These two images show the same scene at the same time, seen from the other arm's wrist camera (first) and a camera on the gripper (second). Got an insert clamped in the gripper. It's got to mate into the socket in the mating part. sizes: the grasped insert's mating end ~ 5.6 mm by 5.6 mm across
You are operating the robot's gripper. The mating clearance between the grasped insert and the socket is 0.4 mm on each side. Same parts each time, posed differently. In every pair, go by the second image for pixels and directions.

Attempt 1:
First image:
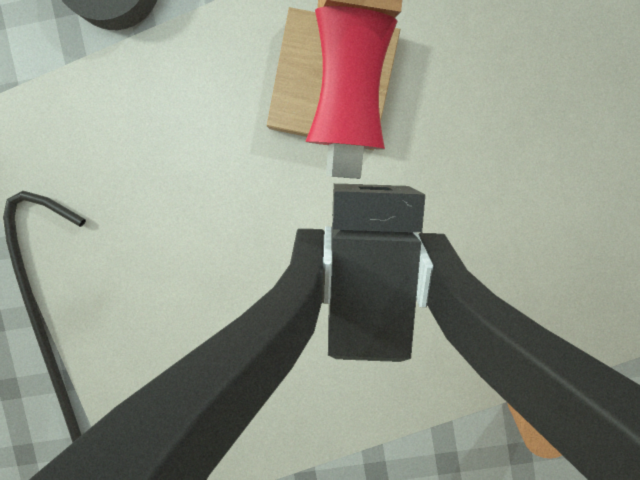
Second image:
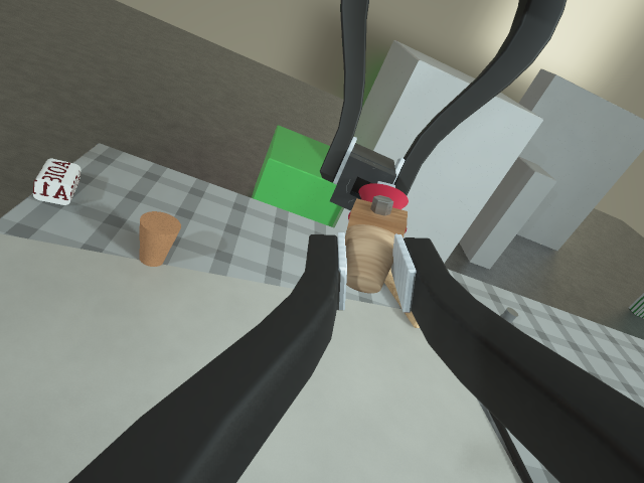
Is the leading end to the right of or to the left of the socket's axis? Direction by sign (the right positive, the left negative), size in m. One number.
+0.0073
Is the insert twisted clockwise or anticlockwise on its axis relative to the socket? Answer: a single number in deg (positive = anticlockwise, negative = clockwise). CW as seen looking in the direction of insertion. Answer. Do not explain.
+11
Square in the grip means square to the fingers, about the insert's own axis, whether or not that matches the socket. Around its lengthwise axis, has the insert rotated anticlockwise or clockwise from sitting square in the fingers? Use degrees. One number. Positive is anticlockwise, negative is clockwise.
-9
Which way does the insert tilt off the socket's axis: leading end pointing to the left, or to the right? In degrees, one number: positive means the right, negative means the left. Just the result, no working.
+4
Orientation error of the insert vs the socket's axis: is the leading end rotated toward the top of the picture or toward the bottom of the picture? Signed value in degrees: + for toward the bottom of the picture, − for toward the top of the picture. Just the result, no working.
-3

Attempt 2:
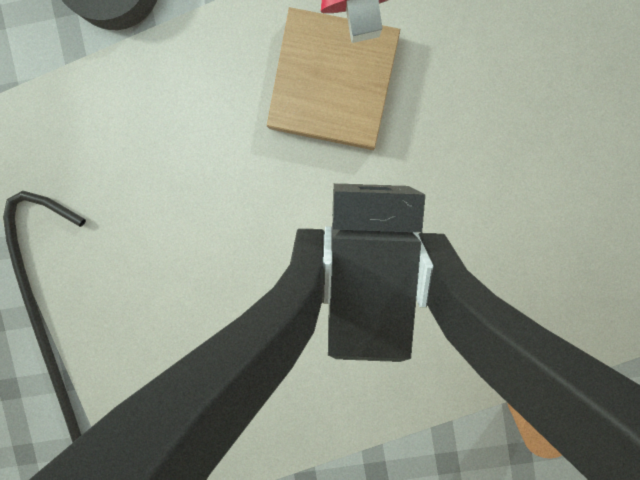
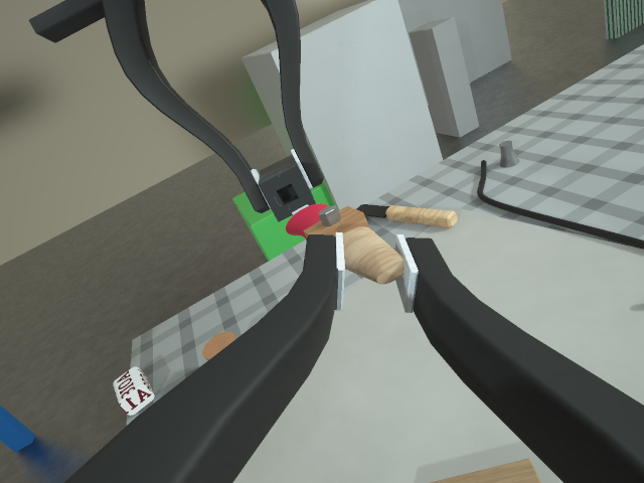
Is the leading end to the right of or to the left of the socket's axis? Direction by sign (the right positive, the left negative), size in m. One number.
+0.0038
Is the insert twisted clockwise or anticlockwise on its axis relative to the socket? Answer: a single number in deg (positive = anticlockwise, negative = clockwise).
-1
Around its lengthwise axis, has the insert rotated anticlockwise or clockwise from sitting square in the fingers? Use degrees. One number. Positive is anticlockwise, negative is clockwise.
+27
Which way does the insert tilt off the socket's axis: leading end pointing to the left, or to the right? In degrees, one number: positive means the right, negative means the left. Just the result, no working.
-12
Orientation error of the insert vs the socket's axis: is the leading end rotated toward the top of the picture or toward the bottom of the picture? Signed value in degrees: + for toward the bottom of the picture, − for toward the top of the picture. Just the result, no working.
+5
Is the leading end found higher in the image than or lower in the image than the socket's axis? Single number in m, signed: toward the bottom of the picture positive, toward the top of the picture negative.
+0.0006
